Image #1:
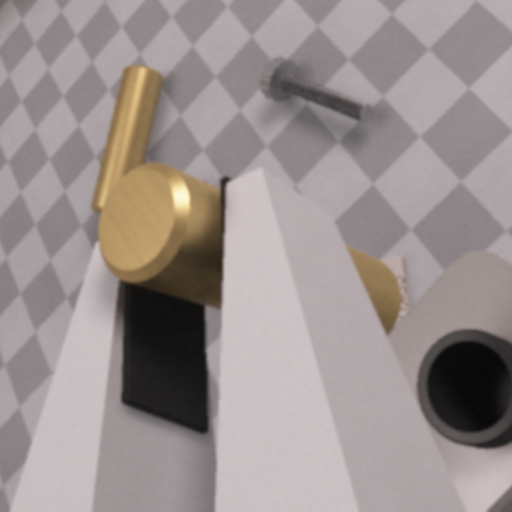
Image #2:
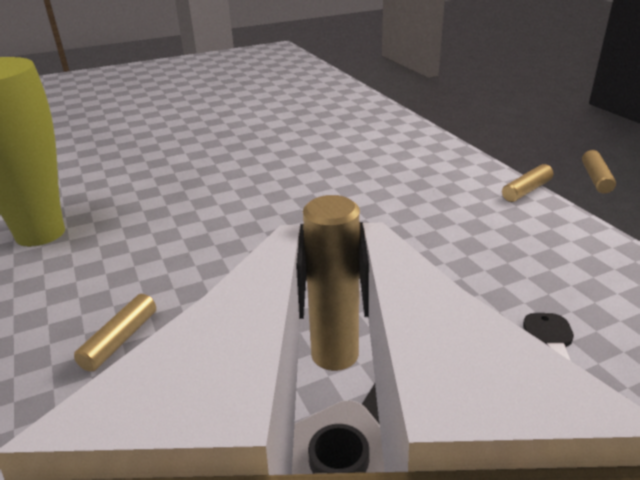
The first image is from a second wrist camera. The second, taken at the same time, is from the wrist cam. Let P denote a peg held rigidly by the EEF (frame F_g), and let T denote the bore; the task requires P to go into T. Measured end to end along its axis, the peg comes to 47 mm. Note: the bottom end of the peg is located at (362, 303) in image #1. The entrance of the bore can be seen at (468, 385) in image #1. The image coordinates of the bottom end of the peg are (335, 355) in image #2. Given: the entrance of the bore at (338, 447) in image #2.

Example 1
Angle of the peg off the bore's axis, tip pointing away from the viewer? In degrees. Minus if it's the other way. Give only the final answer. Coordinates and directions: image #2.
0
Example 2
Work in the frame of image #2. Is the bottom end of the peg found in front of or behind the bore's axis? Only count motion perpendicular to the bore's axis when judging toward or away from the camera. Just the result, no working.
Behind
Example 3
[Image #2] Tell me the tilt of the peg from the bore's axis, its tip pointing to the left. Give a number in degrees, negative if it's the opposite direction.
0
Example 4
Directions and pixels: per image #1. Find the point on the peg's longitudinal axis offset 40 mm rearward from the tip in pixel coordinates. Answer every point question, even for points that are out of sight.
(177, 234)
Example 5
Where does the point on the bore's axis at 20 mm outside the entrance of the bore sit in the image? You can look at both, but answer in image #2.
(337, 400)
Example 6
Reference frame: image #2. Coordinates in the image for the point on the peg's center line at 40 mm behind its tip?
(331, 231)
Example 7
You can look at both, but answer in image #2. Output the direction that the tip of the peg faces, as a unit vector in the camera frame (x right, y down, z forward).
[0.03, 0.83, 0.55]
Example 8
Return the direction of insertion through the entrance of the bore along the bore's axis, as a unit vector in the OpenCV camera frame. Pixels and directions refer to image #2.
[0.03, 0.83, 0.55]
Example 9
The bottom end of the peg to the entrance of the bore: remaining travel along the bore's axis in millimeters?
28.9 mm
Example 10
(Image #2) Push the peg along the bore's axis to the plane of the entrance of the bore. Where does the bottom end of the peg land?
(336, 425)
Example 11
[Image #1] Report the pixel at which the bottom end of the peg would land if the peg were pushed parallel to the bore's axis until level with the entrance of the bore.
(454, 337)
